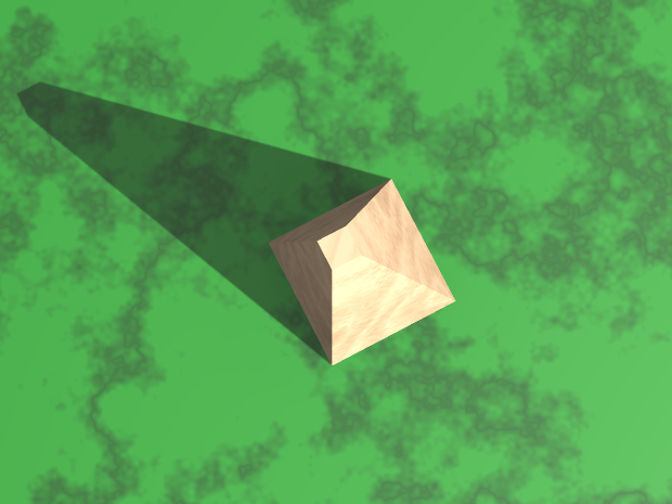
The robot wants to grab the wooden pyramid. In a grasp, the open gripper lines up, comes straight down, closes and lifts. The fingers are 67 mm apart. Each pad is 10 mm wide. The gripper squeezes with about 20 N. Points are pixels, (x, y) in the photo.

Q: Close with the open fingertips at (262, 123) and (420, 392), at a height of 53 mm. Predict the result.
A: It's held firmly, and lifts cleanly.
